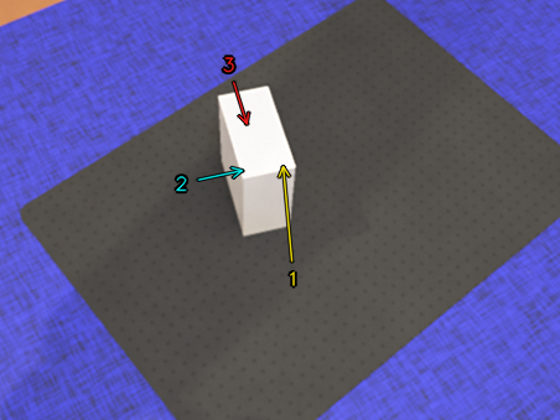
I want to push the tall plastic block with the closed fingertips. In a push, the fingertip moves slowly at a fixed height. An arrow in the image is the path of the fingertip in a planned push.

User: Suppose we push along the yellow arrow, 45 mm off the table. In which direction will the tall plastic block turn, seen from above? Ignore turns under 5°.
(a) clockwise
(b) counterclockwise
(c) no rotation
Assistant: b
